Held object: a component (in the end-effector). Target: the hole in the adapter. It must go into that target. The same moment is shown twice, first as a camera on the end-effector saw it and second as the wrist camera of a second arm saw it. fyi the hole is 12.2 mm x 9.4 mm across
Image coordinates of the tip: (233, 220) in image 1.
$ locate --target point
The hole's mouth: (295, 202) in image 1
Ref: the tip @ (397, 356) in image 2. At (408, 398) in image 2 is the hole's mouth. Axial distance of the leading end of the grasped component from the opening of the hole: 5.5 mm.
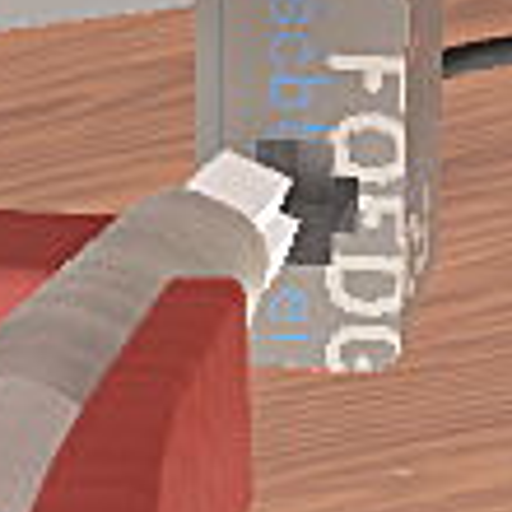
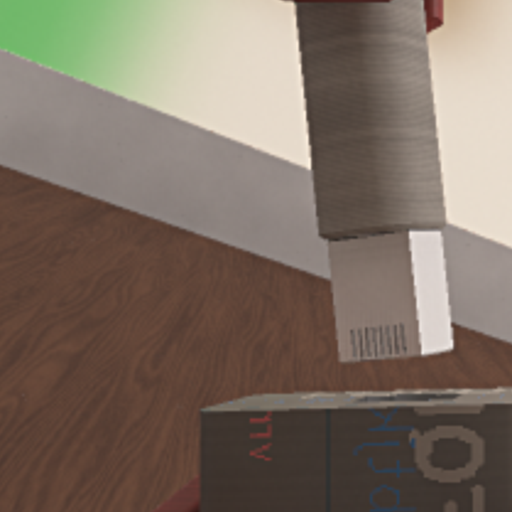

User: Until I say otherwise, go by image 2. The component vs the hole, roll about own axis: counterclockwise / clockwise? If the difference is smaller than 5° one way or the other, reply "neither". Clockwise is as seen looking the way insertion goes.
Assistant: clockwise
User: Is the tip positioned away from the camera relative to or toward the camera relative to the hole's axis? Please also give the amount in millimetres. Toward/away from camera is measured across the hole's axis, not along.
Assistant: toward, 4 mm
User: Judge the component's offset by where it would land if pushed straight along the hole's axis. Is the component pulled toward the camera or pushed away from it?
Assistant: pulled
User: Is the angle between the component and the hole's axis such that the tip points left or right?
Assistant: right
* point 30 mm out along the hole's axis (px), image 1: (210, 344)
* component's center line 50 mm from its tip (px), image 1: (33, 438)
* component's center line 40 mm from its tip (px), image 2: (363, 31)
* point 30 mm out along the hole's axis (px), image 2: (407, 160)
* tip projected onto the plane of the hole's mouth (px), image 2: (397, 402)
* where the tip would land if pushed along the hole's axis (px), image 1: (248, 198)
